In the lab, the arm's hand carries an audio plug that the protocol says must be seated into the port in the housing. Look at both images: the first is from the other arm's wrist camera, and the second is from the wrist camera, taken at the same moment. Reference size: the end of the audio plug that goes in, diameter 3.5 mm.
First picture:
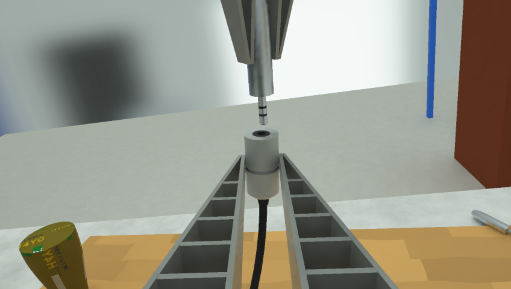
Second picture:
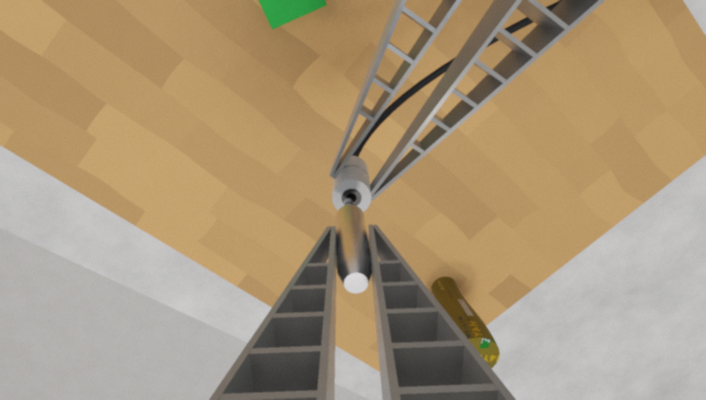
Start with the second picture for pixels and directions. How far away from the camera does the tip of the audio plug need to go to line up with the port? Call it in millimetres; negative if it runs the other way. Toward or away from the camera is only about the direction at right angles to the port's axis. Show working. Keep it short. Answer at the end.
The second picture: tip at (348, 201), port at (351, 197)
The first picture: tip at (263, 124), port at (261, 133)
Let g be the gap along the axis, d the offset away from the second picture's camera, and s the offset to the right in the second picture
s ≈ -1.3 mm
In the second picture it looks 1.5 mm out along the axis: 0.41 g + 0.91 d + 0.01 s = 1.5
In the first picture it looks 4.1 mm out along the axis: 0.93 g + 0.3 d - 0.2 s = 4.1
Solving: g = 4.2 mm, d = -0.2 mm
=> 0.2

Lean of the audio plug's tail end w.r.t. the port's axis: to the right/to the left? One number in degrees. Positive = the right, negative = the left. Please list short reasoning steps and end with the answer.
Tip at (348, 201)
50 mm back along its center line: (355, 272)
If it were straight, that would be at (348, 272)
The difference has a component of 7.0 px to the right
At about 3.43 px/mm, that's 7.0 / 3.43 = 2.0 mm
Its tail end leans asin(2.0 / 50) = 2° that way, so its tip points to the left
=> 2
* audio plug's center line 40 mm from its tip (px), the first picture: (257, 29)
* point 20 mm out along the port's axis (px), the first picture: (259, 89)
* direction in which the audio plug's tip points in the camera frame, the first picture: [0.07, 0.91, 0.41]
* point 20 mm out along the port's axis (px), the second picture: (351, 220)
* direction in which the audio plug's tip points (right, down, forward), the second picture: [-0.05, -0.41, 0.91]
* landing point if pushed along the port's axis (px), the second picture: (348, 197)
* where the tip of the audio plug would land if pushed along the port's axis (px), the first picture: (263, 133)

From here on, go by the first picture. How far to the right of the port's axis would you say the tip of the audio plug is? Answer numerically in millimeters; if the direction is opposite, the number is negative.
1.2

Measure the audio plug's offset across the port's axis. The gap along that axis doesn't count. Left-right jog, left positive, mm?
1.2 mm
